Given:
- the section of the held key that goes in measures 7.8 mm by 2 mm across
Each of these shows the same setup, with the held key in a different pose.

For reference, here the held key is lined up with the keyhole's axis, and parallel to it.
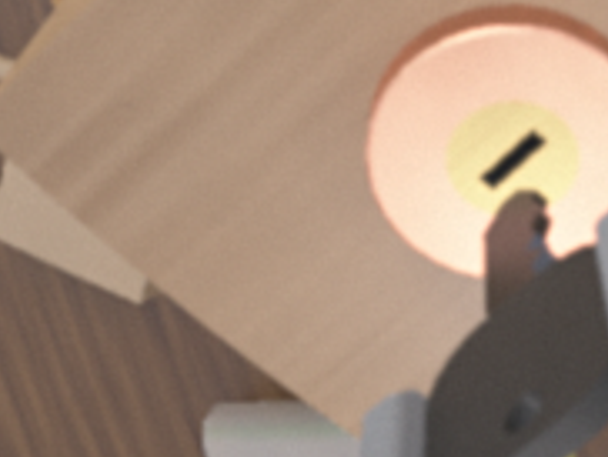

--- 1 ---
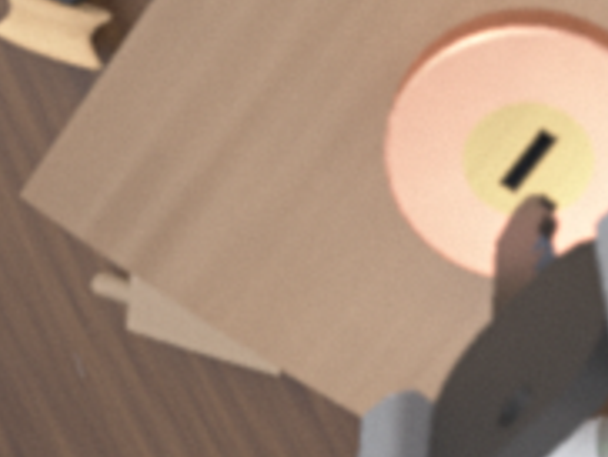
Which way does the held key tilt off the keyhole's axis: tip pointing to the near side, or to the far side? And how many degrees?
0°
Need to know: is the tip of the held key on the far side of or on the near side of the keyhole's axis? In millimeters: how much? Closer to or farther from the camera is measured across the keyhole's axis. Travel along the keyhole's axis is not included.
0 mm
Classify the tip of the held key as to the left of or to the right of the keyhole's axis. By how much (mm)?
0 mm
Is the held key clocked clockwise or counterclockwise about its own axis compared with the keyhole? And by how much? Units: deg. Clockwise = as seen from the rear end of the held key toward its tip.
Clockwise, 5°
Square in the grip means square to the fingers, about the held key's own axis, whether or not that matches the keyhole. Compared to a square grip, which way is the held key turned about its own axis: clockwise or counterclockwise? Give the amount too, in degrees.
Counterclockwise, 4°
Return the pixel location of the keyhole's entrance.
[528, 160]
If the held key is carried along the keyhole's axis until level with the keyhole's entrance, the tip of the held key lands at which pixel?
[528, 160]

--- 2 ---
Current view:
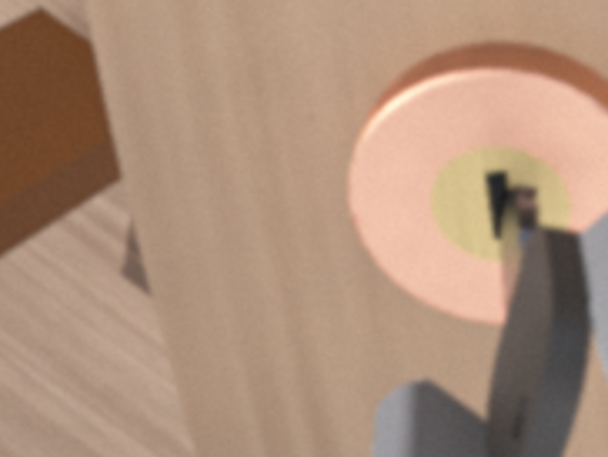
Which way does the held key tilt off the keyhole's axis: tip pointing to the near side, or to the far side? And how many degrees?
Far side, 4°
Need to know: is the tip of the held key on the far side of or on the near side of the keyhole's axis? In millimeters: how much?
Near side, 1 mm
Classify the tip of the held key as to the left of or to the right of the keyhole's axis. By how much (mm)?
Right, 2 mm
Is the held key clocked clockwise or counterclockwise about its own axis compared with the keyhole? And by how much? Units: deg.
Clockwise, 19°
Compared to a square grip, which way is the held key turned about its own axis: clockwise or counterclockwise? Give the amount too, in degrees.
Counterclockwise, 31°
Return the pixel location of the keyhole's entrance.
[500, 205]
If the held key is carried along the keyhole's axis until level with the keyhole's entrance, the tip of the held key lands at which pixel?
[518, 196]

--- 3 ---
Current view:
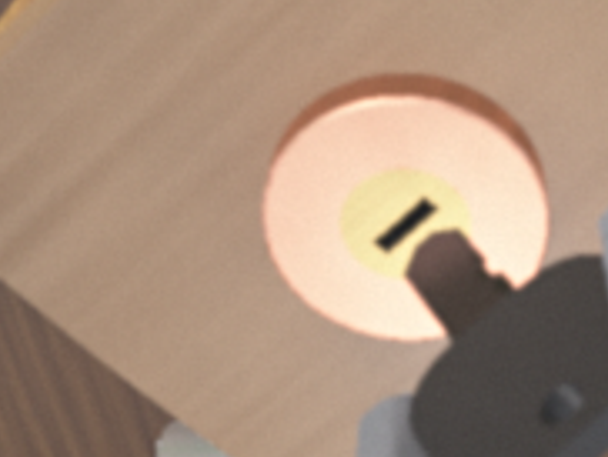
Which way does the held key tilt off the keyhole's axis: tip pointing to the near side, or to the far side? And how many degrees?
Far side, 8°
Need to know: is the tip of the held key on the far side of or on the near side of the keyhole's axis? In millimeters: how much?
Near side, 4 mm
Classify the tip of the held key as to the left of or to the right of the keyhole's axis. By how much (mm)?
Right, 3 mm
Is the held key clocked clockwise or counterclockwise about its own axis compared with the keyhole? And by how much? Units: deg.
Clockwise, 9°
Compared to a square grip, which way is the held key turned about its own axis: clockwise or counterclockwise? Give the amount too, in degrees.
Clockwise, 10°
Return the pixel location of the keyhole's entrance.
[405, 225]
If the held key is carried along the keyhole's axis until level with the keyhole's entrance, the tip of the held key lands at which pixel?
[430, 194]

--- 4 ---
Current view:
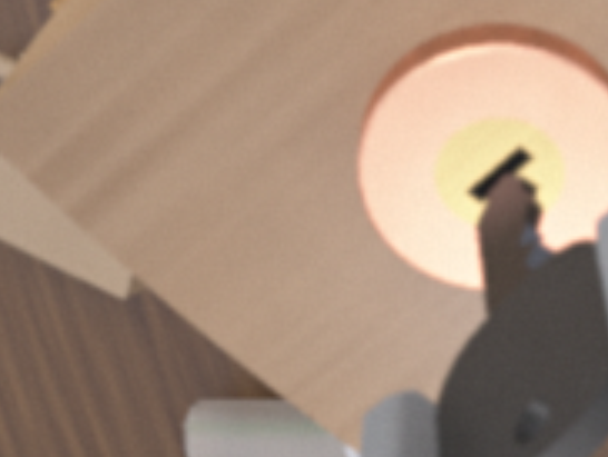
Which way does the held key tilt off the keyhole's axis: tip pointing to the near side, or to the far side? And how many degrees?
Near side, 4°
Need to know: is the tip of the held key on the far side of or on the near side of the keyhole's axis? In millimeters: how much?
Near side, 5 mm
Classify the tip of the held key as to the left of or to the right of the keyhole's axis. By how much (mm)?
Right, 1 mm
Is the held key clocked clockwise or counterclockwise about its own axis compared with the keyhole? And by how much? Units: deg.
Counterclockwise, 7°
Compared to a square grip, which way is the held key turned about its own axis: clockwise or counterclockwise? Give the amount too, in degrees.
Counterclockwise, 5°
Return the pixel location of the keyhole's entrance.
[499, 174]
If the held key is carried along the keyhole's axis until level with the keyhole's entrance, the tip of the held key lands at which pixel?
[501, 132]

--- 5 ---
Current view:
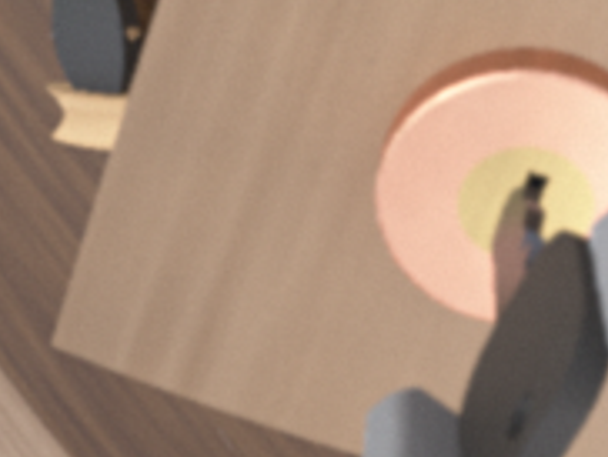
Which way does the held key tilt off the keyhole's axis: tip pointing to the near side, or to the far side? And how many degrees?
0°
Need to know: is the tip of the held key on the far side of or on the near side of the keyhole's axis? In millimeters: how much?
Near side, 3 mm
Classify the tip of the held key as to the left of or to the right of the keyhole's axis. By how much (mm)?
Left, 1 mm
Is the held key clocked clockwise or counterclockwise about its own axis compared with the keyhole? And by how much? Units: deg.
Clockwise, 6°
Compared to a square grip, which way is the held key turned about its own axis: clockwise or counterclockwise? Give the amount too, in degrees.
Counterclockwise, 18°
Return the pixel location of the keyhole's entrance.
[525, 206]
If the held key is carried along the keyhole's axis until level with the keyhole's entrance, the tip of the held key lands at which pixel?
[516, 179]

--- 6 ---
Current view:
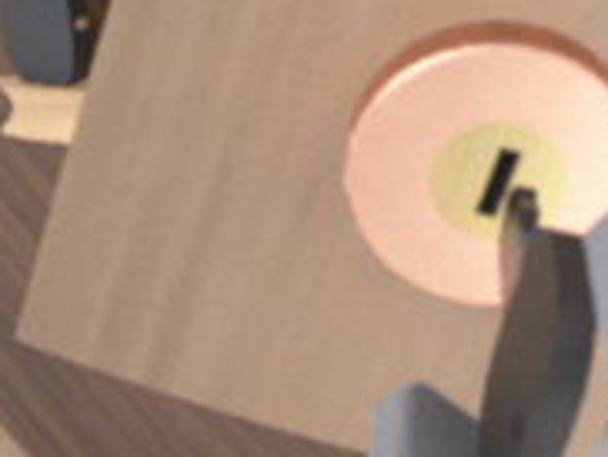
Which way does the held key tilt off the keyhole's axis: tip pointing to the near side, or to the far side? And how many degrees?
Far side, 1°
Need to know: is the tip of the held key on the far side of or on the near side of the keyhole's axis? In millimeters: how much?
Far side, 1 mm
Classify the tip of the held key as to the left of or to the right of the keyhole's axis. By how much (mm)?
Right, 2 mm
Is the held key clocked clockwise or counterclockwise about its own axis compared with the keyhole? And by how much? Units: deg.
Counterclockwise, 4°
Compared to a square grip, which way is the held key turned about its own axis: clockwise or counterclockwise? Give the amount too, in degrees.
Counterclockwise, 28°
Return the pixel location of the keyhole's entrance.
[498, 182]
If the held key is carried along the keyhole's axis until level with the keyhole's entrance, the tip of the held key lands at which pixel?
[515, 187]

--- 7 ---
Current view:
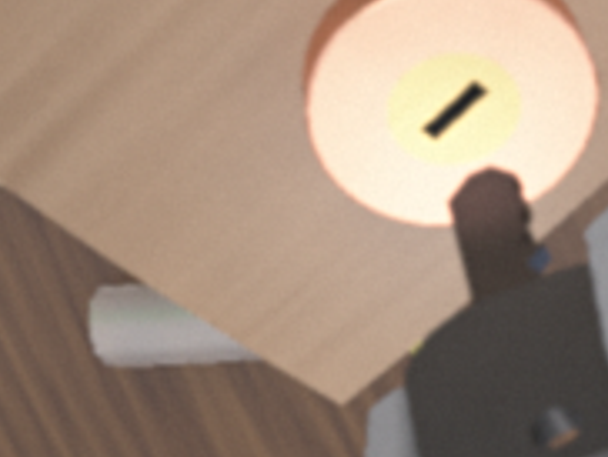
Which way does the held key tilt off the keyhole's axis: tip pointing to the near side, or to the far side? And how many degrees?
0°
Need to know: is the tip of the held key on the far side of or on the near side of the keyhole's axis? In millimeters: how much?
Far side, 1 mm
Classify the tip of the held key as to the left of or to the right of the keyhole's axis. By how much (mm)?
Right, 1 mm
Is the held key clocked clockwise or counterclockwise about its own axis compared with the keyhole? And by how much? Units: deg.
Clockwise, 23°
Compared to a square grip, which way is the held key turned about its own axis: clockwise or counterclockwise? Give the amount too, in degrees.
Clockwise, 23°
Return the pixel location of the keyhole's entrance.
[454, 110]
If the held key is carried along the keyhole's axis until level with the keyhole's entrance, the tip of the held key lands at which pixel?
[466, 119]
